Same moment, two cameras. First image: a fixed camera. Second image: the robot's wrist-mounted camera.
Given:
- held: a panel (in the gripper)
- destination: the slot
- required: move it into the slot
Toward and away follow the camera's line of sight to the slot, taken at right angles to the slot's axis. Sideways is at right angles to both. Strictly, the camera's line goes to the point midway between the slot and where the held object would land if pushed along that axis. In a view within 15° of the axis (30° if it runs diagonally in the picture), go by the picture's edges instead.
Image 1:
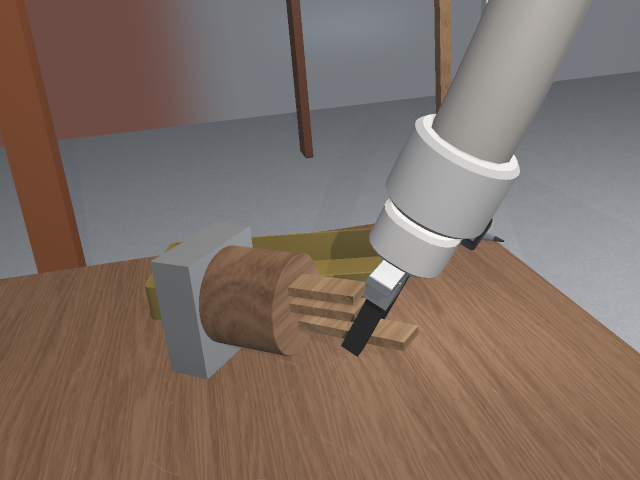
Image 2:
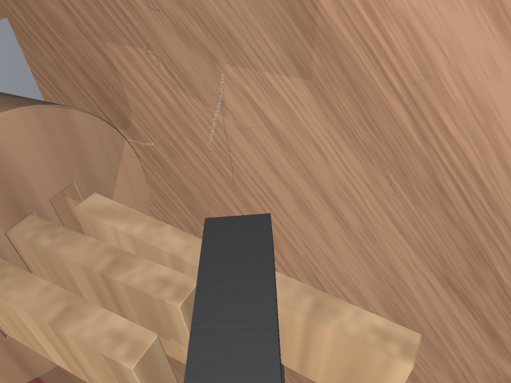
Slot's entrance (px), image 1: (299, 316)
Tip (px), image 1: (307, 317)
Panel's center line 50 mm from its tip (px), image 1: (374, 330)
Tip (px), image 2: (96, 231)
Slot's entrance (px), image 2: (79, 225)
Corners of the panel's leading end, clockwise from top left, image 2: (73, 208), (94, 192), (115, 251), (98, 267)
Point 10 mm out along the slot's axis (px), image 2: (108, 236)
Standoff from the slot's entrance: 5.9 mm
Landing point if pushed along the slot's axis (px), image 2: (79, 225)
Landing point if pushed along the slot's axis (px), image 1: (299, 316)
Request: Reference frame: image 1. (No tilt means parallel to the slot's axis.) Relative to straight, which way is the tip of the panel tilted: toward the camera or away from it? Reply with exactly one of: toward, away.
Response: away
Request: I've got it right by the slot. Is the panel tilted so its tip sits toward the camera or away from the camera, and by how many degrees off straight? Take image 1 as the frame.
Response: Tip away from the camera, 5°
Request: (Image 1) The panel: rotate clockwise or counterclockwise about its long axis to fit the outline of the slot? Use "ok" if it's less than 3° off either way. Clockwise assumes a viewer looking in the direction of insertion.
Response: ok
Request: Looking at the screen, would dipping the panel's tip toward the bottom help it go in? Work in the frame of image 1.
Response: Yes
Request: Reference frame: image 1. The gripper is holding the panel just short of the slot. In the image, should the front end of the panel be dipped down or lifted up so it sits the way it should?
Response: down
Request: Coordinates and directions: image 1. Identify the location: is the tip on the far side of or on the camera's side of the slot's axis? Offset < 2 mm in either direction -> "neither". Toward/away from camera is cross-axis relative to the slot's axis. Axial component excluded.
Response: neither
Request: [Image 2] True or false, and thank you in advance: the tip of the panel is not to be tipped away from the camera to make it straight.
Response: False
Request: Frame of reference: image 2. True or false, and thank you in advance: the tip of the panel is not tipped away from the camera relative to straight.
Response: True
